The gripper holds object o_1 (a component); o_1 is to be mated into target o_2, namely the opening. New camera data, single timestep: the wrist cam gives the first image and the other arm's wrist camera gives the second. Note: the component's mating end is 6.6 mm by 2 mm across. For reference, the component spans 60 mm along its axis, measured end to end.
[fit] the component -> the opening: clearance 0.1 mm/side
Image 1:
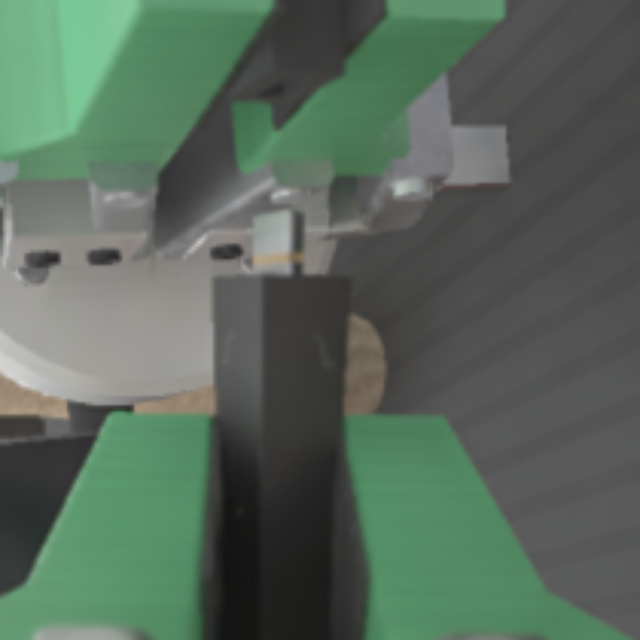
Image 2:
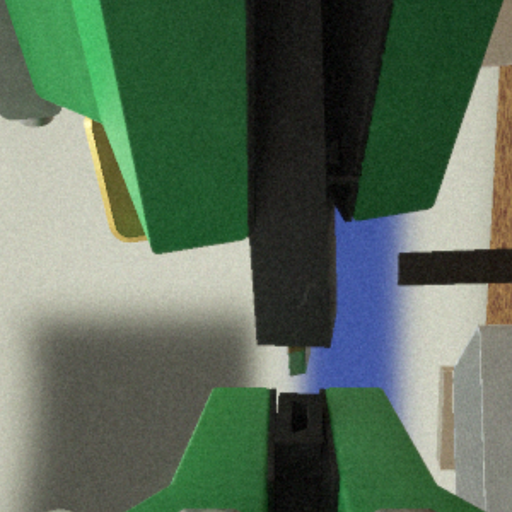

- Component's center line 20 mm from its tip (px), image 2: (293, 199)
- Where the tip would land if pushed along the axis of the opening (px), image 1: (276, 92)
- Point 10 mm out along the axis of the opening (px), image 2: (300, 356)
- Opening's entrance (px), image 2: (299, 416)
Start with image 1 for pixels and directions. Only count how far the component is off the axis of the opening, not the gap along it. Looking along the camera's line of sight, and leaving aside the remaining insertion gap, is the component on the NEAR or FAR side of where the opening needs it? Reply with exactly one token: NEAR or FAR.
FAR
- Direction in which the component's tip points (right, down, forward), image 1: [0.01, -0.99, -0.13]
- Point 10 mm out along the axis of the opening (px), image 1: (286, 213)
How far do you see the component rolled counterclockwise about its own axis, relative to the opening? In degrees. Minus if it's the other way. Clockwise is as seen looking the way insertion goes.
-6
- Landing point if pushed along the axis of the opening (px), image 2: (299, 422)
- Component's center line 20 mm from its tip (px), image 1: (276, 446)
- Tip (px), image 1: (280, 213)
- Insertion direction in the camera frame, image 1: [-0.04, -0.99, -0.15]
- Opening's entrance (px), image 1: (282, 88)
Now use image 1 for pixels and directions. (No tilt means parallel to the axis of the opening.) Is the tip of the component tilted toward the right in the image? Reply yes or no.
yes
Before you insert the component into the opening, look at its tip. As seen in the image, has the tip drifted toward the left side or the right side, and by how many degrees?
The right side, 3 degrees
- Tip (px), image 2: (300, 362)
